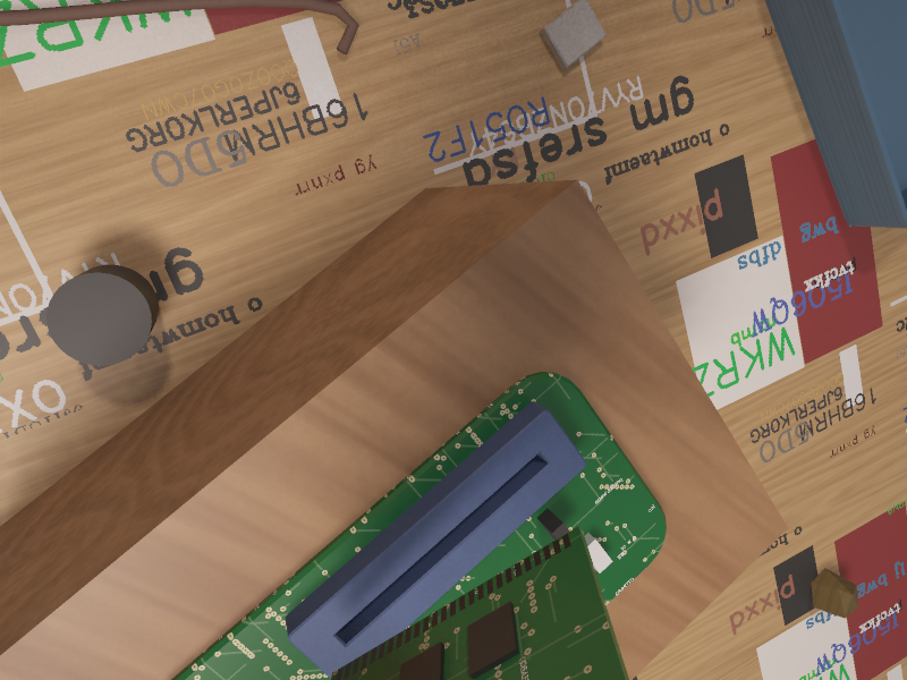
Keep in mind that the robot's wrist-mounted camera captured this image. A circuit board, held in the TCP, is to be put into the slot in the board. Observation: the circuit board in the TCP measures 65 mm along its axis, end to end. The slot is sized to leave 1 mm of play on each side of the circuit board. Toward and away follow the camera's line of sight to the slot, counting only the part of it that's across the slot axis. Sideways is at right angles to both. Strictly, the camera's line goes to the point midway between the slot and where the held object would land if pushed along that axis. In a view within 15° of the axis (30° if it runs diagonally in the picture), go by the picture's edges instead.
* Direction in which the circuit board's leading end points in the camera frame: [0.00, -0.31, 0.95]
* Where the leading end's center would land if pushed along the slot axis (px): [421, 550]
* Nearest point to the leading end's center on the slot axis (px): [479, 599]
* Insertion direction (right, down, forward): [-0.32, -0.19, 0.93]
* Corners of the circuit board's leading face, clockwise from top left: [335, 669], [574, 527], [579, 534], [341, 675]
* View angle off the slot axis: 33 deg
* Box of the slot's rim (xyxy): [335, 453, 549, 645]
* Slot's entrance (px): [445, 547]
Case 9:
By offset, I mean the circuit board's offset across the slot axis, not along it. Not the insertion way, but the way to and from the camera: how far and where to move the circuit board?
3 mm farther from the camera
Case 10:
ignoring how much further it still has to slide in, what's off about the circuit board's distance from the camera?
it's too close
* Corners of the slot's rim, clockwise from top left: [335, 635], [540, 453], [549, 464], [346, 645]
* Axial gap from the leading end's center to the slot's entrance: 20 mm
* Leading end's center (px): [453, 604]
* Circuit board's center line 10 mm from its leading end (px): [453, 645]
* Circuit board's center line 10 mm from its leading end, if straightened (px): [472, 637]
